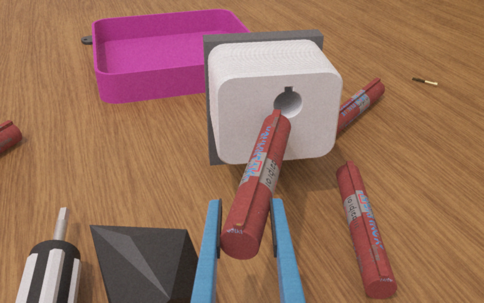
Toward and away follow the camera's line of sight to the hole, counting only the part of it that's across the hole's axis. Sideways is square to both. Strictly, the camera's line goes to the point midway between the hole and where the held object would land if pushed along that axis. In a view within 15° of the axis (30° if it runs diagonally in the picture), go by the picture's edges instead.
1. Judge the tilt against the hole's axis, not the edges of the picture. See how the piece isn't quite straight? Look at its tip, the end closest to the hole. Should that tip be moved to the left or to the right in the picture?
Left
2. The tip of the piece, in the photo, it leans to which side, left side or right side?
right
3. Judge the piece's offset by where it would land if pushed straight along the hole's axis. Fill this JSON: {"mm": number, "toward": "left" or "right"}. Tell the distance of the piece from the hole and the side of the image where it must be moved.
{"mm": 9.6, "toward": "right"}
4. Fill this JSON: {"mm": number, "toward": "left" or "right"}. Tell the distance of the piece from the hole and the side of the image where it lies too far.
{"mm": 9.6, "toward": "left"}
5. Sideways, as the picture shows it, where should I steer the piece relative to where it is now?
Further right
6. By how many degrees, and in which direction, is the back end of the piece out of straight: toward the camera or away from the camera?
11°, toward the camera
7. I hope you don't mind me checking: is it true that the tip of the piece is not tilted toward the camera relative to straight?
Yes
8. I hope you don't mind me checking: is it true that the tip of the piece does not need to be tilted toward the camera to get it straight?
No
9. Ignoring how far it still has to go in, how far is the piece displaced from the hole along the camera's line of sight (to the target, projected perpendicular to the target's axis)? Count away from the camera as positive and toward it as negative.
+5.7 mm
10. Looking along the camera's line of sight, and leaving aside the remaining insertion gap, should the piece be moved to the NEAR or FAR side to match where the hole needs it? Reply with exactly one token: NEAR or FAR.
NEAR
